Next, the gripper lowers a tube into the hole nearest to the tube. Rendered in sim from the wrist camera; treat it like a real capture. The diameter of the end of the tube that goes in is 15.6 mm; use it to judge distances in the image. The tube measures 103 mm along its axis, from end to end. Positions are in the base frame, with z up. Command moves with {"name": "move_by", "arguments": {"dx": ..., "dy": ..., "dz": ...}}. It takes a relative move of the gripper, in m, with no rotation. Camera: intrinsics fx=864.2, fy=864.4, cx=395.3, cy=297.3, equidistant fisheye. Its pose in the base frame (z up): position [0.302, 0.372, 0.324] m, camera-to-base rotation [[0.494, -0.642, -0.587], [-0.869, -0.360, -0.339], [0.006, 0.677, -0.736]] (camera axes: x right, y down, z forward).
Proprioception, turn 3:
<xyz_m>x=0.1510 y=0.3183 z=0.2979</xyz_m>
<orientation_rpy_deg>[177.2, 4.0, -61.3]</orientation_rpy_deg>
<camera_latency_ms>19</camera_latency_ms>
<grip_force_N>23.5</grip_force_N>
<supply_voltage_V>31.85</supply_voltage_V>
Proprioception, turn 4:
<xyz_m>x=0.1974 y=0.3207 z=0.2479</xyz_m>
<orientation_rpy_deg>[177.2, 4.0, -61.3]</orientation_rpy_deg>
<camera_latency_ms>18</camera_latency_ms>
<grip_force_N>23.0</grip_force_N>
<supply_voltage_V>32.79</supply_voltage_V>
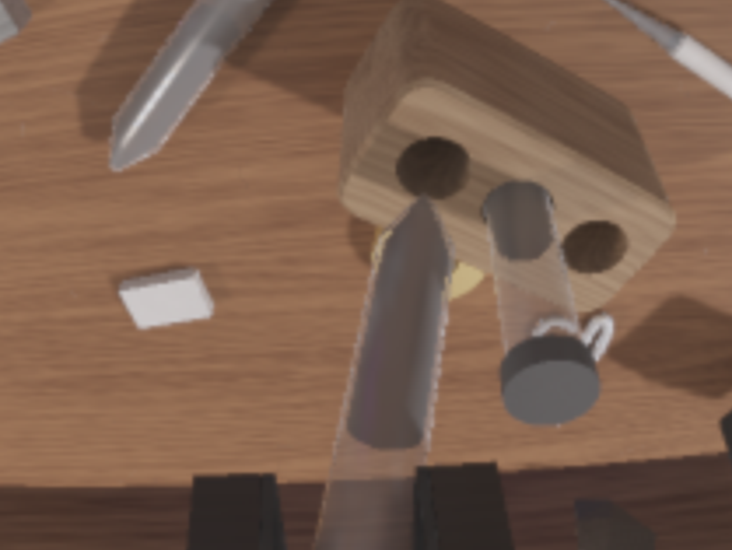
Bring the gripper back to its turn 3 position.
{"name": "move_by", "arguments": {"dx": -0.0464, "dy": -0.0024, "dz": 0.0500}}
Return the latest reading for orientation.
[177.2, 4.0, -61.3]
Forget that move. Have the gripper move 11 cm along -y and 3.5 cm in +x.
{"name": "move_by", "arguments": {"dx": 0.0350, "dy": -0.1100, "dz": 0.0000}}
